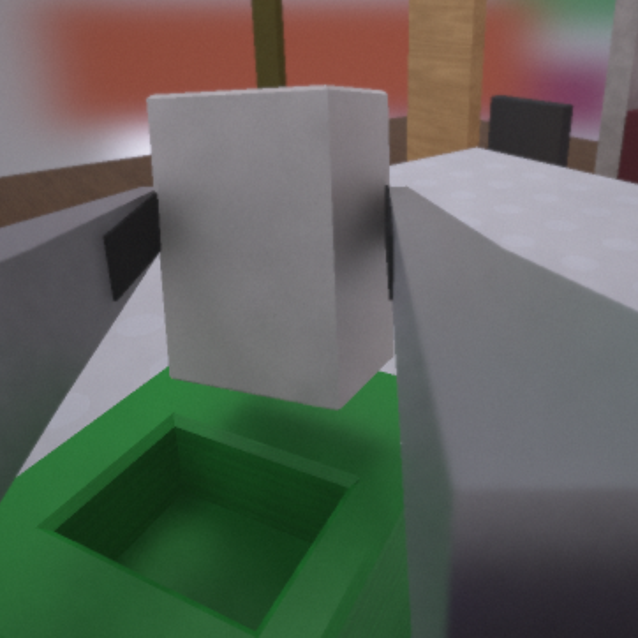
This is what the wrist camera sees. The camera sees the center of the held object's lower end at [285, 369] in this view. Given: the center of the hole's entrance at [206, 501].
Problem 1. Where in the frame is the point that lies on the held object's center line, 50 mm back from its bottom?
[273, 145]

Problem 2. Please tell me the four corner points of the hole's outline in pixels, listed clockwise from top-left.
[51, 523], [173, 419], [348, 480], [254, 622]

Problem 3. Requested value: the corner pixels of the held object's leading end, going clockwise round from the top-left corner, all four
[175, 379], [246, 339], [389, 360], [337, 410]

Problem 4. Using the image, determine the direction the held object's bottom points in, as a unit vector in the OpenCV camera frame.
[0.03, 0.99, 0.15]

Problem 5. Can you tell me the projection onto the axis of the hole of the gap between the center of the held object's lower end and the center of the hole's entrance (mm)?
17.7 mm

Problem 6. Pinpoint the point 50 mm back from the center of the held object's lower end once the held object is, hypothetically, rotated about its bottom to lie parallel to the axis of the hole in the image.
[271, 151]

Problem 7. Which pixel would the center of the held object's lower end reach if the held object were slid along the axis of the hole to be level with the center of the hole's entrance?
[289, 434]

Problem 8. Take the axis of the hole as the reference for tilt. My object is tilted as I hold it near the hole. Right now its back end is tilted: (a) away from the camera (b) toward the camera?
a

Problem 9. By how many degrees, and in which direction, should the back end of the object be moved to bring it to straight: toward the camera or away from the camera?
11°, toward the camera

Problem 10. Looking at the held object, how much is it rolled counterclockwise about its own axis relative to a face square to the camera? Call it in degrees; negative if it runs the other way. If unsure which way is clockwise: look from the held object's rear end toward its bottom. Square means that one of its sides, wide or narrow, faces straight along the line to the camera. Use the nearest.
-33

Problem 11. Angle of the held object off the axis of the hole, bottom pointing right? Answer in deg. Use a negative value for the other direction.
-1

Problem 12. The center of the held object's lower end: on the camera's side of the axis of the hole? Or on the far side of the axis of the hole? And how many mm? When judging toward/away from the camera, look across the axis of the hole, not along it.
far side, 15.5 mm

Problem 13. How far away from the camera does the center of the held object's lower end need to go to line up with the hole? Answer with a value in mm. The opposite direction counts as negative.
-15.5

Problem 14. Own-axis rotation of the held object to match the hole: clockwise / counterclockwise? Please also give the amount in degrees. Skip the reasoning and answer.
clockwise, 1°

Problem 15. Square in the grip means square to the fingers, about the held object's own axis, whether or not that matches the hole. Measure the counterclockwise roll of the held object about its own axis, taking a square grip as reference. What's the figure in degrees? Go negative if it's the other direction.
-24

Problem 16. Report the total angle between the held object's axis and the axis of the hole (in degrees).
11°
